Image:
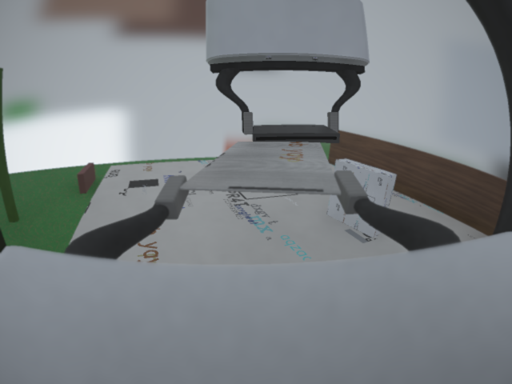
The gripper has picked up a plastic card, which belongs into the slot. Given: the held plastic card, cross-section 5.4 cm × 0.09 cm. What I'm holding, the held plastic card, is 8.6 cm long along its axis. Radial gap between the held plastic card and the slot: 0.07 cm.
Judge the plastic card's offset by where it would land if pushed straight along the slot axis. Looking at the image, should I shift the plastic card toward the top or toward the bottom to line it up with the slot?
Shift it toward the top of the image.

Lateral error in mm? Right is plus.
-13 mm

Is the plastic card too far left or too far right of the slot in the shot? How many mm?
Left, 13 mm

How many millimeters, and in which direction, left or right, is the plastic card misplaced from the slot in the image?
13 mm, left

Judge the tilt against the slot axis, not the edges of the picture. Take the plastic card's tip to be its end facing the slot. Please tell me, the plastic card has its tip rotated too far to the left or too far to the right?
Too far to the right.

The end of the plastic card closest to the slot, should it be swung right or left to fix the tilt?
It should be swung left.
